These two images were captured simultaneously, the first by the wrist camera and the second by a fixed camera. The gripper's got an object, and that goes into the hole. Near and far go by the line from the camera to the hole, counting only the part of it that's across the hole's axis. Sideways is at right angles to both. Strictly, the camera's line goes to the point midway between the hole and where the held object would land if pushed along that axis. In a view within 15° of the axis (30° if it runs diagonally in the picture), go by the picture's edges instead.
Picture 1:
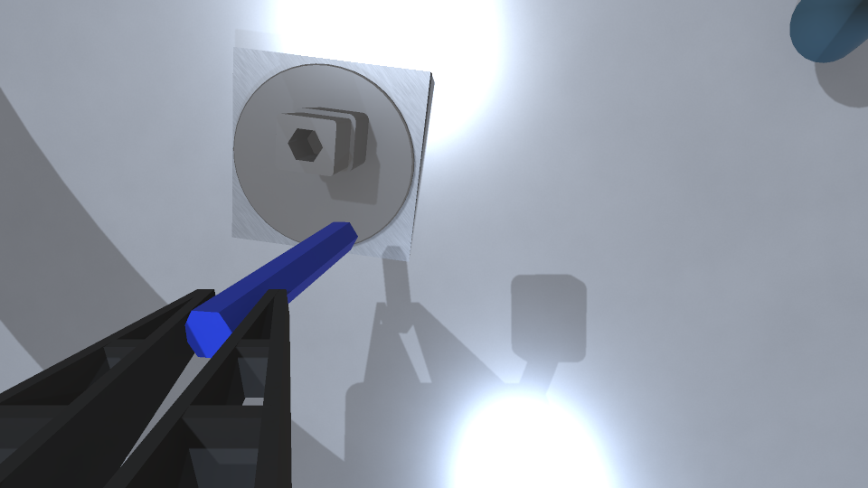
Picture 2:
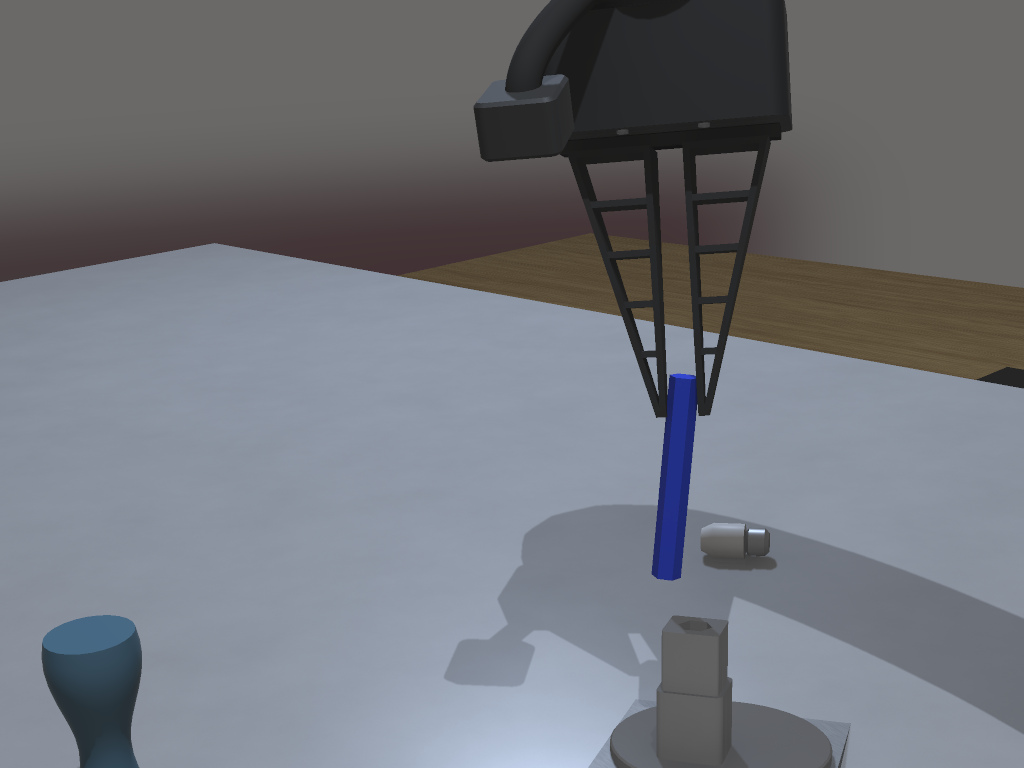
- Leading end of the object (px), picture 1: (342,235)
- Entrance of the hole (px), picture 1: (305,145)
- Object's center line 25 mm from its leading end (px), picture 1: (318,253)
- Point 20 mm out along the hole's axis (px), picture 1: (287,149)
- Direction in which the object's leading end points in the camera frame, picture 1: [0.15, -0.26, 0.95]
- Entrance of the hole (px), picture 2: (695,625)
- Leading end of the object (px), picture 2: (666,576)
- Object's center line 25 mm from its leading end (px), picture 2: (671,521)
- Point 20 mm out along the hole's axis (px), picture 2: (695,579)
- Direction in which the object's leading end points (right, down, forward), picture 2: [-0.07, 0.98, 0.19]
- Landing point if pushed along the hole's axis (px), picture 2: (666,599)
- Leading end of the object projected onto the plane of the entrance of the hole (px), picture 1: (348,229)
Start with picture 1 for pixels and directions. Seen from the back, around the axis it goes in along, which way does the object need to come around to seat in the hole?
Clockwise
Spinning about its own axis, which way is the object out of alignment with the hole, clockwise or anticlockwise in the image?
It's out anticlockwise.
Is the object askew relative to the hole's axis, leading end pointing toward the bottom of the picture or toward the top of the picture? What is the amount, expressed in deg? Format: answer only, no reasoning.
3° down
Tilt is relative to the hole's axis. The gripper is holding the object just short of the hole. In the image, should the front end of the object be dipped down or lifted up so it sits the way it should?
up
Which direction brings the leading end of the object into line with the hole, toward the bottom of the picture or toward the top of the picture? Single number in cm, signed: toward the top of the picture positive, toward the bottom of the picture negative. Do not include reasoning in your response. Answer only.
3.79
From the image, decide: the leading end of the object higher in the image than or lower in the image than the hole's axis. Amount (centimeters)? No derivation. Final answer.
3.79 cm lower
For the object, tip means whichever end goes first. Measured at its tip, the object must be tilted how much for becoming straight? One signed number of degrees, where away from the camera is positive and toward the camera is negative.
+4°
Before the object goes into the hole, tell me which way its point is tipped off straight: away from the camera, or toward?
Toward
